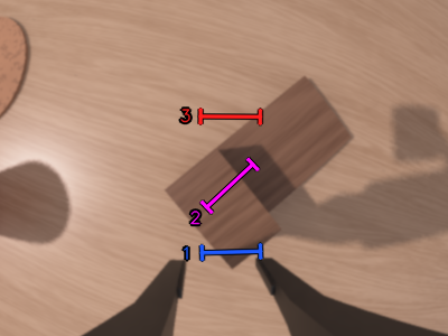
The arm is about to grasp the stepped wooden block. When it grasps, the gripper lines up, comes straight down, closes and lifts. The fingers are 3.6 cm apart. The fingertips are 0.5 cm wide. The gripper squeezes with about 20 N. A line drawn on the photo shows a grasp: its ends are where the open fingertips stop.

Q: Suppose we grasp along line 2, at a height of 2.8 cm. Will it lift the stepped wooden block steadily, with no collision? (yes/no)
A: no
